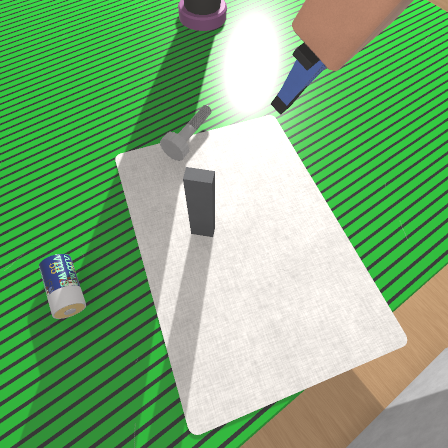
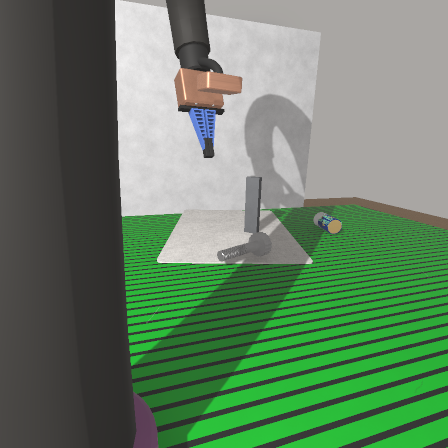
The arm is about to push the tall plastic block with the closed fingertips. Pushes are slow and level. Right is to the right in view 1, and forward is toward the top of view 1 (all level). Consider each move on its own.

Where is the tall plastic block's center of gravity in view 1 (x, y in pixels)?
[201, 206]

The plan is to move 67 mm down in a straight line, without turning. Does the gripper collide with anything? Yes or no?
No

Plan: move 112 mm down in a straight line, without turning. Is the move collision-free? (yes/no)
yes

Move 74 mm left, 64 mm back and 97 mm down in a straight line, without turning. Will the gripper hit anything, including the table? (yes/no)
yes
